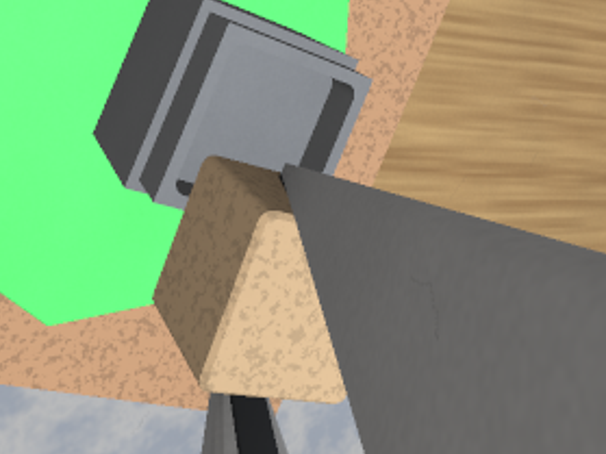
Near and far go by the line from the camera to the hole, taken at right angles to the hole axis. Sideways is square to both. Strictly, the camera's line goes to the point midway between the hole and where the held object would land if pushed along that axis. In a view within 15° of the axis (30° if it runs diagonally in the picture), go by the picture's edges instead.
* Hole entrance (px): (269, 137)
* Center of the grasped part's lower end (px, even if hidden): (241, 239)
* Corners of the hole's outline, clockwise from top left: (235, 40), (358, 87), (300, 227), (171, 192)
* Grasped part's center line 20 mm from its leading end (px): (307, 314)
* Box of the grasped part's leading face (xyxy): [152, 156, 321, 317]
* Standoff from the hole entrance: 0.7 mm
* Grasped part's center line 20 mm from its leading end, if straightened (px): (304, 317)
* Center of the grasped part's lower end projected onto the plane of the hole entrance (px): (239, 237)
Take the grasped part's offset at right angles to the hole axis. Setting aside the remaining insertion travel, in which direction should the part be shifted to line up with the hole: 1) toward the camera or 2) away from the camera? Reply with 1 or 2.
1
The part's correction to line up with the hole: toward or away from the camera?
Toward
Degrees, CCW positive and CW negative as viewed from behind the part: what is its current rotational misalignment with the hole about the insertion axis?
2°
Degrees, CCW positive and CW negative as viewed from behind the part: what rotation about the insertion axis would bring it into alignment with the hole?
-2°
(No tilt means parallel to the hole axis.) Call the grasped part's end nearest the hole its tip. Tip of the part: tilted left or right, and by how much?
Left by 2°
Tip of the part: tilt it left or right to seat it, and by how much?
Right by 2°
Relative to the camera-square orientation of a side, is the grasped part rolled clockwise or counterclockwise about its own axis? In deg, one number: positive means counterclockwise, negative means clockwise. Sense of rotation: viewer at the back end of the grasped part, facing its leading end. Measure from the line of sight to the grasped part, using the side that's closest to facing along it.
29
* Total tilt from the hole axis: 2°
